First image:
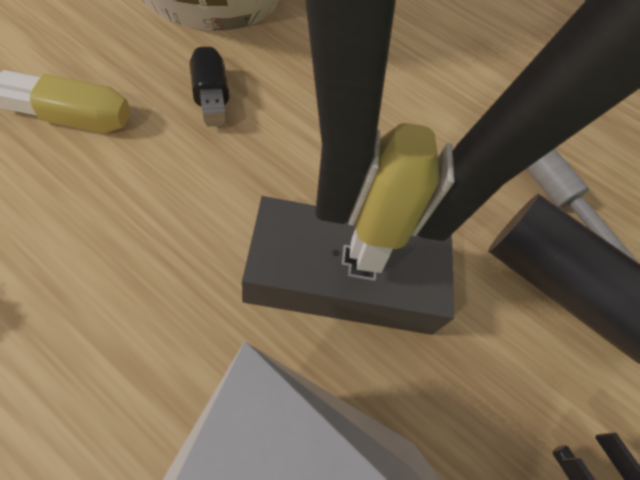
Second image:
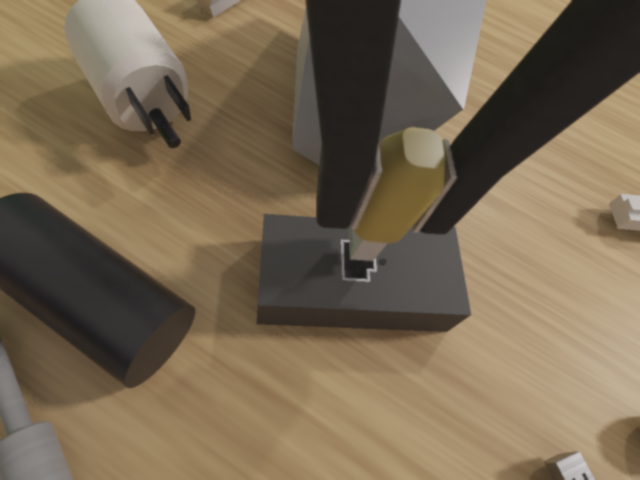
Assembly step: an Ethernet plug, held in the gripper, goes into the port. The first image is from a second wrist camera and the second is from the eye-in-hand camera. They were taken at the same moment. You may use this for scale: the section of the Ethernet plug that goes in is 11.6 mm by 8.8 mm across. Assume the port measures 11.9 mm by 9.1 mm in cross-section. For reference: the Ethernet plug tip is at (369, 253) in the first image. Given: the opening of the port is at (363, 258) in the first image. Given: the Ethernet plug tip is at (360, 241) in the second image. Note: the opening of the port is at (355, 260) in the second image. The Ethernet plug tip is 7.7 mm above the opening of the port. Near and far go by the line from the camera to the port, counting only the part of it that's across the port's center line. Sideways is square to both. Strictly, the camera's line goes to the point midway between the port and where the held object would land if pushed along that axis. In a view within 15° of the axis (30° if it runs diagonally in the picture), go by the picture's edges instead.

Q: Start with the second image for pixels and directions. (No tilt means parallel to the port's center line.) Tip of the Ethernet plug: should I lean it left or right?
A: Right.
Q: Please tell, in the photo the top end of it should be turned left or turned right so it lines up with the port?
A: left
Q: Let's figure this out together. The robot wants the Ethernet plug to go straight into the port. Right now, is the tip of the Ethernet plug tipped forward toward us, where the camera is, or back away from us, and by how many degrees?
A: Back away from us, 2 degrees.
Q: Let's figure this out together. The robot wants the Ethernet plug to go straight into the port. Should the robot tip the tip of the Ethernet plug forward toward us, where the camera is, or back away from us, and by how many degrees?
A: Forward toward us, 2 degrees.
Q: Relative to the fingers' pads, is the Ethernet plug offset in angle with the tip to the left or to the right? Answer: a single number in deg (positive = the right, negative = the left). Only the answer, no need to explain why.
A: -3
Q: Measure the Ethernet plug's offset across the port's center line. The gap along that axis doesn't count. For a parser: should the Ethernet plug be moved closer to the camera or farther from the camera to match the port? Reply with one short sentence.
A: It should be moved closer to the camera.
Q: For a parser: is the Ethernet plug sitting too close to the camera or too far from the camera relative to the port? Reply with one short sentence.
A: It is too far from the camera.
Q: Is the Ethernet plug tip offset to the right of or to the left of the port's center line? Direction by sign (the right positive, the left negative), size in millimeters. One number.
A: -1.1
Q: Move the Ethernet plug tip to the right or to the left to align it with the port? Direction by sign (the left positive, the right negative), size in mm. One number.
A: -1.1
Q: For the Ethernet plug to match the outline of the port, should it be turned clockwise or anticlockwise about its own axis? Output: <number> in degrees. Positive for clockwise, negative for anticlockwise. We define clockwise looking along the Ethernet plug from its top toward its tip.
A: 1
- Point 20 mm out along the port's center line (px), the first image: (381, 224)
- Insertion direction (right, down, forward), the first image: [-0.14, 0.47, 0.87]
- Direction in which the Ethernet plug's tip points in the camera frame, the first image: [-0.10, 0.53, 0.84]
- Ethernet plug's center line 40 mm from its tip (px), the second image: (416, 158)
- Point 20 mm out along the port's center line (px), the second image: (372, 226)
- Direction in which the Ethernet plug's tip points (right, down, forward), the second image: [-0.19, 0.42, 0.89]
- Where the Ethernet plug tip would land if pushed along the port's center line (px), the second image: (354, 253)
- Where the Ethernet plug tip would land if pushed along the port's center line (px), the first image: (363, 264)
